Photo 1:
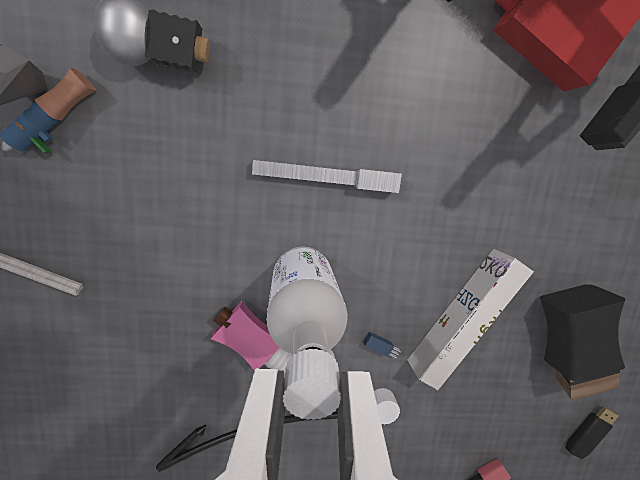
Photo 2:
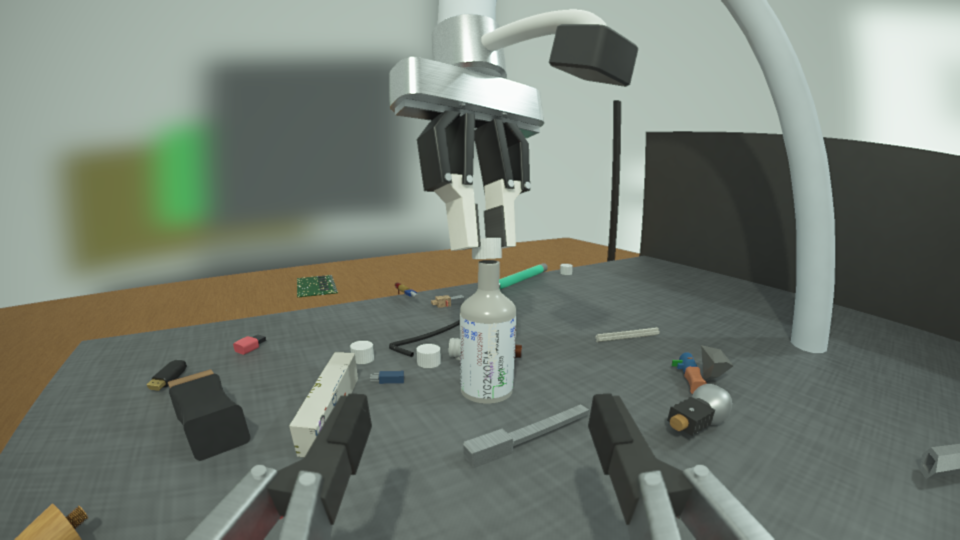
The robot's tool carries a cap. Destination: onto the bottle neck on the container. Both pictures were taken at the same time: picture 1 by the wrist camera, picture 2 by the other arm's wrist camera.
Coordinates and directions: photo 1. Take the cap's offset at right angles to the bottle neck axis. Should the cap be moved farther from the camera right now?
No
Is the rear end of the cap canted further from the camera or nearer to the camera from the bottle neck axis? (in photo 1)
further
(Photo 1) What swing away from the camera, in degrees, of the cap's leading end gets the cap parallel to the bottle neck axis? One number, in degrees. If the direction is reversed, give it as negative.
10
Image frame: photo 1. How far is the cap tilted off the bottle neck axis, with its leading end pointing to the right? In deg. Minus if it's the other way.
5
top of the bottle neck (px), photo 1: (312, 360)
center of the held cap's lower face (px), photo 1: (312, 369)
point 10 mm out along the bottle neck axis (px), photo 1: (314, 378)
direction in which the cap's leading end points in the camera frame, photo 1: [-0.02, -0.41, 0.91]
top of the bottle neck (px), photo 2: (488, 262)
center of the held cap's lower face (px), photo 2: (487, 258)
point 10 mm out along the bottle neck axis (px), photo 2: (489, 246)
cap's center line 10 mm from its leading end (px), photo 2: (486, 242)
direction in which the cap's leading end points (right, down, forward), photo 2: [0.05, 1.00, 0.05]
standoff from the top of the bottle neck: 2.0 mm
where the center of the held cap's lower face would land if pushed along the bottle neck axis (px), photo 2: (486, 261)
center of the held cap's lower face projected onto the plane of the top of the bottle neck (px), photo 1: (311, 366)
